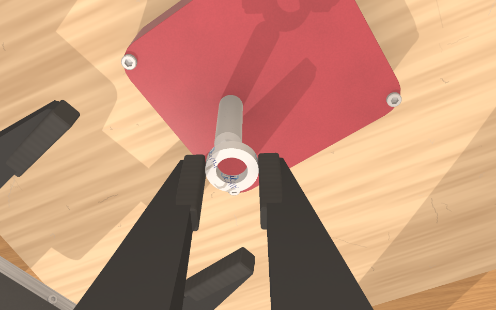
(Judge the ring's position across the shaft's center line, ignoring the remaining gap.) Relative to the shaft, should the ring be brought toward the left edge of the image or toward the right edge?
It should be brought toward the left edge.
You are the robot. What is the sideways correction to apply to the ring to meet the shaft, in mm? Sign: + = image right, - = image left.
-2.0 mm
